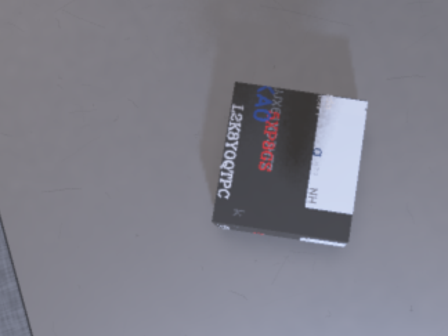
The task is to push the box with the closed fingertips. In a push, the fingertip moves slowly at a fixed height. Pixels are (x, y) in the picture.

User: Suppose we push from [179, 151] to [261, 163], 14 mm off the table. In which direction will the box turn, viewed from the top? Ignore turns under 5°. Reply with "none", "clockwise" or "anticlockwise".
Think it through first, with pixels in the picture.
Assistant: In the picture, it goes mostly right.
The center of mass is at [290, 166].
The push's line passes through the center of mass.
Pushing right, through the center of mass, slides it with almost no turn.
Answer: none
